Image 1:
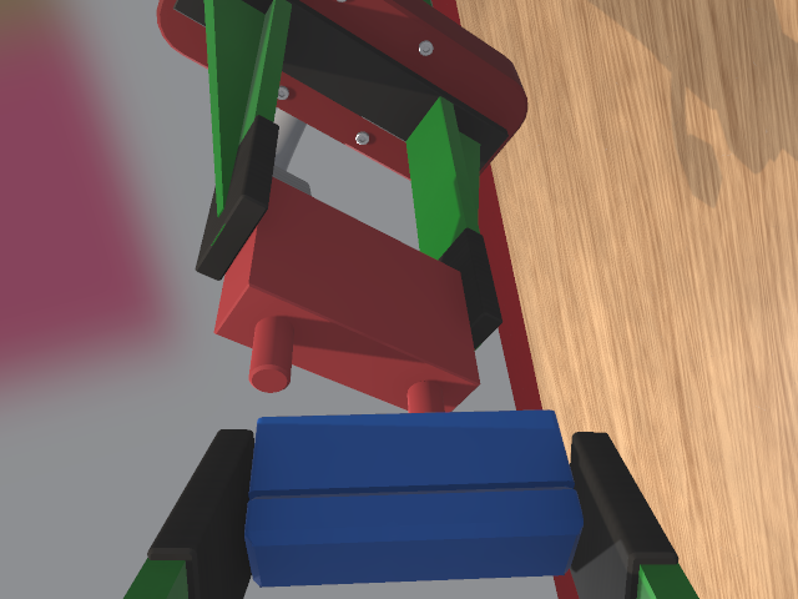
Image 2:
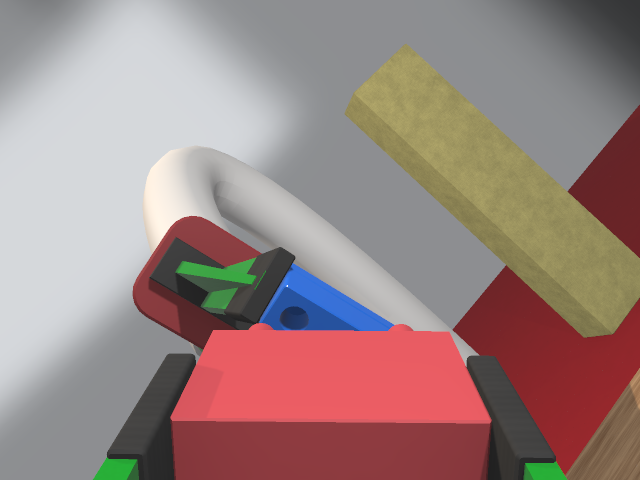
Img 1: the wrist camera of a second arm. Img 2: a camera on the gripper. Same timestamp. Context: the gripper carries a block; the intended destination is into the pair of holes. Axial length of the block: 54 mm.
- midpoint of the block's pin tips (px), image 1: (353, 413)
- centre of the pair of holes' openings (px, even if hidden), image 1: (406, 439)
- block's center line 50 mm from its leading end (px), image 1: (352, 256)
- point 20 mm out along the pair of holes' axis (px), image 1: (400, 360)
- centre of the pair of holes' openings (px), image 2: (348, 352)
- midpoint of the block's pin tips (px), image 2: (330, 336)
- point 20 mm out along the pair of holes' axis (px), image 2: (350, 386)
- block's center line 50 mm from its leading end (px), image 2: (330, 444)
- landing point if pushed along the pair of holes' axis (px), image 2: (330, 320)
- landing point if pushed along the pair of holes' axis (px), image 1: (354, 459)
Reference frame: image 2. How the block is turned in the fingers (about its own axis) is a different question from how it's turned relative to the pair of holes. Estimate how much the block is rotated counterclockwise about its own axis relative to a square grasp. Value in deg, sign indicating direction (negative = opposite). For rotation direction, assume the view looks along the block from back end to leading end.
0
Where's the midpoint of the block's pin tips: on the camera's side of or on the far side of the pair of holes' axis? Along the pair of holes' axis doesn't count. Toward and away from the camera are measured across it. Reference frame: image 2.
camera's side
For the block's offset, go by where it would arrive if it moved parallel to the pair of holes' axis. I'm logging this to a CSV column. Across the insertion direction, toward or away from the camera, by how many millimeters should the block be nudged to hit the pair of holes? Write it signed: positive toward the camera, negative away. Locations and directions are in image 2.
-10.0
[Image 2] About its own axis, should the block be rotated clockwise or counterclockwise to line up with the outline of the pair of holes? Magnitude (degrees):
clockwise, 32°
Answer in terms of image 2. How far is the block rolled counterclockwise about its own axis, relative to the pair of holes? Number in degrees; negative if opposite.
32
